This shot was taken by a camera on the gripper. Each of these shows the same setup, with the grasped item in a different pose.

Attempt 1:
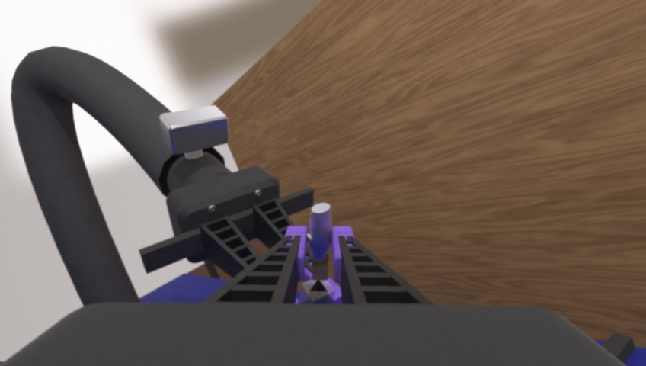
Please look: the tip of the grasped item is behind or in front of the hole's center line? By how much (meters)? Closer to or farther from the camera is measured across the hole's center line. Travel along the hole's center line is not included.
0.000 m

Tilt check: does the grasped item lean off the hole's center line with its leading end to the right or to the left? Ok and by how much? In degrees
5° right

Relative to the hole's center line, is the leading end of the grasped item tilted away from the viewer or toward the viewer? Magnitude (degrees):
1° away

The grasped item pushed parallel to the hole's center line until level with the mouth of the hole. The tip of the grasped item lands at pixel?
(318, 286)

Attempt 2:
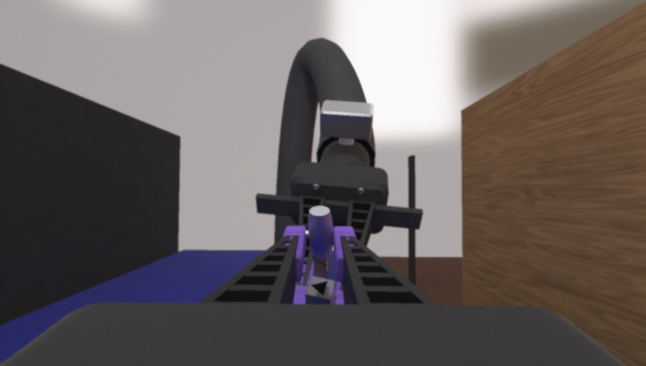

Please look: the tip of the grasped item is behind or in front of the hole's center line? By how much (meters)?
0.000 m

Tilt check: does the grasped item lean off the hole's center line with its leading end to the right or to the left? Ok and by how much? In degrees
2° right

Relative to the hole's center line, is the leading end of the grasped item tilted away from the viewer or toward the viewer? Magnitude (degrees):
3° away

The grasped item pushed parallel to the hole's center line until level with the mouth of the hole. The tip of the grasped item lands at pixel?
(323, 287)

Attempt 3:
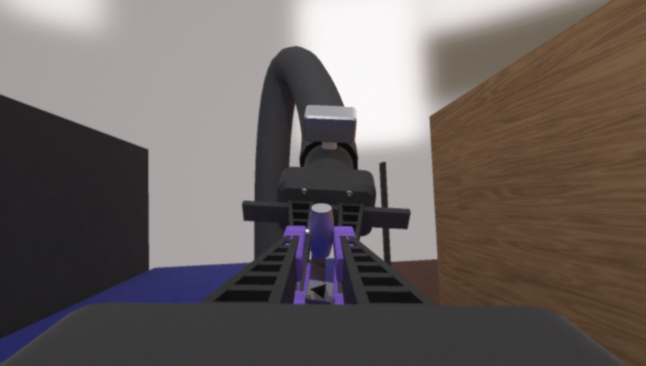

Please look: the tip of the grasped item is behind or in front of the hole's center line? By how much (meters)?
0.000 m

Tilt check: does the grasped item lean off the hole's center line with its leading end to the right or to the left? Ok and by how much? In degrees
0°

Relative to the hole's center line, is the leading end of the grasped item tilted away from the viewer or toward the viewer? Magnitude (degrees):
0°

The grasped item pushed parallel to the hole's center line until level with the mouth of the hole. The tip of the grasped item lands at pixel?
(320, 290)

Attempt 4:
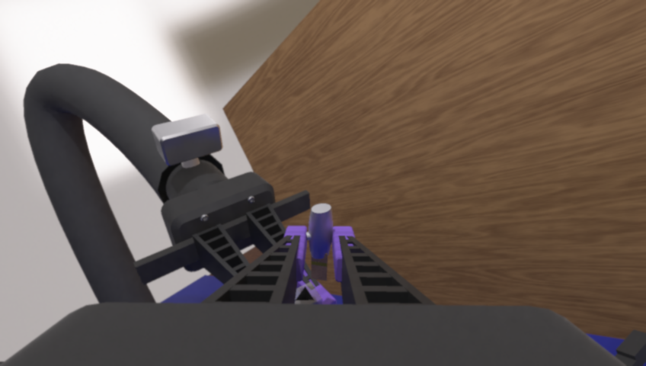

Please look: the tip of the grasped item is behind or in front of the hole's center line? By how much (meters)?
0.004 m behind

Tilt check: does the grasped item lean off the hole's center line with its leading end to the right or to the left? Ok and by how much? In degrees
0°

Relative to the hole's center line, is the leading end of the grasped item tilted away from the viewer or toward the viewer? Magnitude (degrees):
0°

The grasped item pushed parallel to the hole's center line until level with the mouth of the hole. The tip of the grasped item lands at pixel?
(319, 287)

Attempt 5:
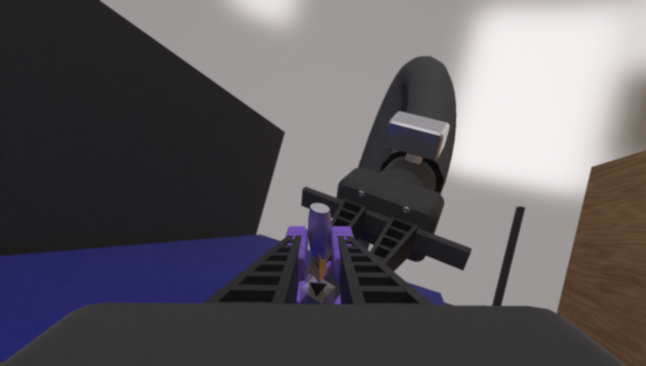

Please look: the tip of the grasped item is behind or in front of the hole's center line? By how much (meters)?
0.002 m behind

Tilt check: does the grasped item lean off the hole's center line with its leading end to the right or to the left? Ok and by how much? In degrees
1° right

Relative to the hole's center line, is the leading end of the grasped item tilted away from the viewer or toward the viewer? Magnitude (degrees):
1° away

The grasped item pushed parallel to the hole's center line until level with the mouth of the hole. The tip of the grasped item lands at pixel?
(318, 283)
